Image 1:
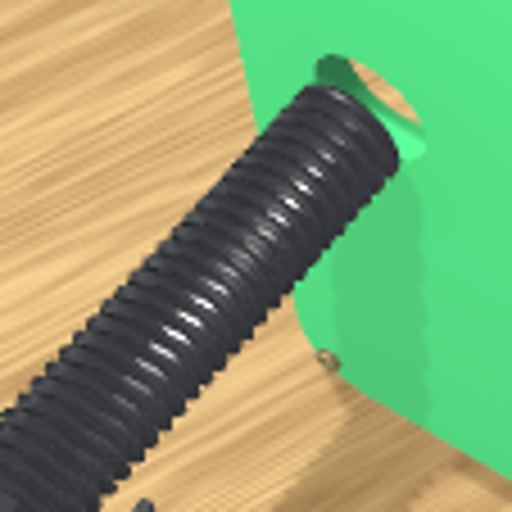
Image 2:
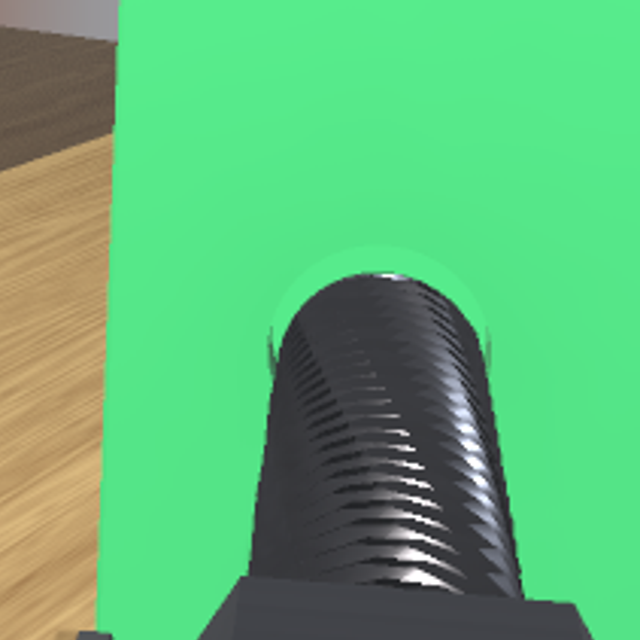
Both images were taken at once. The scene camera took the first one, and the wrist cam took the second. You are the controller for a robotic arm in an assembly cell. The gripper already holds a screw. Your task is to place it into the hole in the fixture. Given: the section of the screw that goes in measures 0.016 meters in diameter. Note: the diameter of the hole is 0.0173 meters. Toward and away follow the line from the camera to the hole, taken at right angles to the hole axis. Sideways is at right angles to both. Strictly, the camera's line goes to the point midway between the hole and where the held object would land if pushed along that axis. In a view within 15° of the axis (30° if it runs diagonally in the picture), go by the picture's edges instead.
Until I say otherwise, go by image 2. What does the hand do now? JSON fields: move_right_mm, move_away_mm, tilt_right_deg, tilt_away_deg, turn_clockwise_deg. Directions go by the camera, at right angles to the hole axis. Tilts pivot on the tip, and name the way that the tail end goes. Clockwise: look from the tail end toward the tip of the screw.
{"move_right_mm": 0.0, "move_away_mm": 0.0, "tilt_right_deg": 0, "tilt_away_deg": 0, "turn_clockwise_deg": 0}
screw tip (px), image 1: (351, 128)
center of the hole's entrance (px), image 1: (369, 108)
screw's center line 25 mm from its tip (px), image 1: (224, 268)
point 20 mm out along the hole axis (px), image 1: (269, 219)
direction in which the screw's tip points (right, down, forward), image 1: [0.55, -0.71, 0.44]
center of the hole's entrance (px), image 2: (378, 353)
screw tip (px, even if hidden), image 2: (379, 368)
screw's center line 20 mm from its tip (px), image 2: (381, 465)
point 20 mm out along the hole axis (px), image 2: (380, 446)
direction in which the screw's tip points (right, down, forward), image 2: [0.10, -0.16, 0.98]
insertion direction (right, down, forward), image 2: [0.10, -0.16, 0.98]
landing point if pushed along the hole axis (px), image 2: (378, 353)
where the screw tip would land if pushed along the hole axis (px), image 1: (369, 108)
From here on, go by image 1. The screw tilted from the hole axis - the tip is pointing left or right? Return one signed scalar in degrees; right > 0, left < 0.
0
